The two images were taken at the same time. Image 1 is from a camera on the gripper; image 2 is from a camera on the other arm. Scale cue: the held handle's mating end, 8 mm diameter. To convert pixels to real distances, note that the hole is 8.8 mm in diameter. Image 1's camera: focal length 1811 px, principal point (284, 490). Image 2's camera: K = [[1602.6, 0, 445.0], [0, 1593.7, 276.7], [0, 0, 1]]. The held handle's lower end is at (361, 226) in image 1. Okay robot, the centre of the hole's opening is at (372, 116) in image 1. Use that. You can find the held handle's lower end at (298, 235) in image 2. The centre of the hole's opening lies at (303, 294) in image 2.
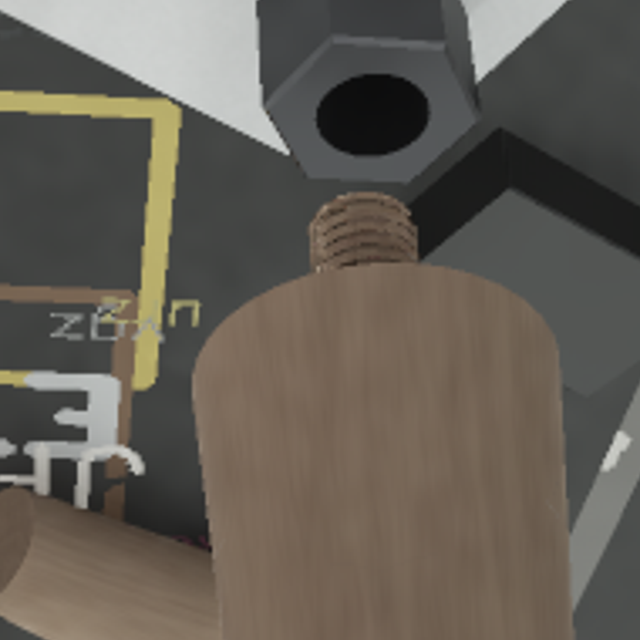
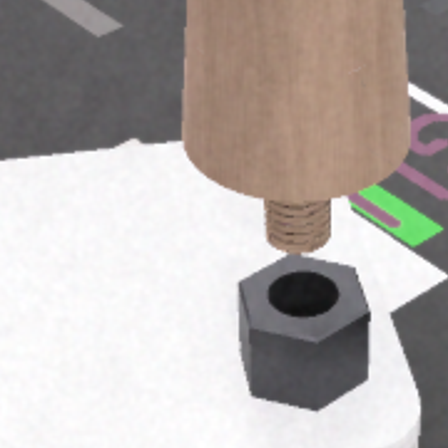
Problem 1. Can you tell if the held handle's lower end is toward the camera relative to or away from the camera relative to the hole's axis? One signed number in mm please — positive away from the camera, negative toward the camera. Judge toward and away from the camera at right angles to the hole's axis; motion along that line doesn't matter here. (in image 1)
0.5
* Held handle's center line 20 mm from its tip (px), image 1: (381, 447)
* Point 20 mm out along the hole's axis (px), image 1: (392, 319)
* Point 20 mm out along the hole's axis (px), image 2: (302, 162)
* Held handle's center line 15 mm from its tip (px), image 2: (297, 130)
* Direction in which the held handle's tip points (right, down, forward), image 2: [-0.05, 0.77, 0.64]
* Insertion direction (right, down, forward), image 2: [-0.05, 0.77, 0.64]
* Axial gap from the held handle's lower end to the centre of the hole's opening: 10.6 mm
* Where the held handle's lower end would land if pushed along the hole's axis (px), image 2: (298, 302)
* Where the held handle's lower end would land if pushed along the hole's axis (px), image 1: (352, 123)

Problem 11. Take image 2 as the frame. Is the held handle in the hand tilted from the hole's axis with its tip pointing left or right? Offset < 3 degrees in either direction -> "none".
none
